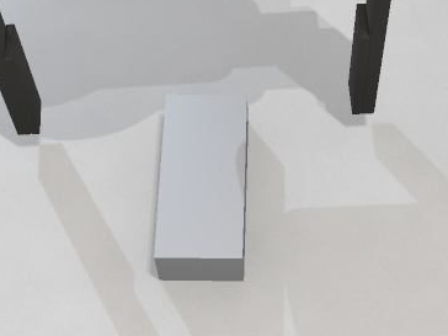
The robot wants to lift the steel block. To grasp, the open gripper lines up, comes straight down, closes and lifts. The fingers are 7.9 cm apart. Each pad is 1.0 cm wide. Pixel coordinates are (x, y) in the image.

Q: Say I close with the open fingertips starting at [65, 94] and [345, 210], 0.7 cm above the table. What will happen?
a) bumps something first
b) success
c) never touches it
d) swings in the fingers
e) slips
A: b
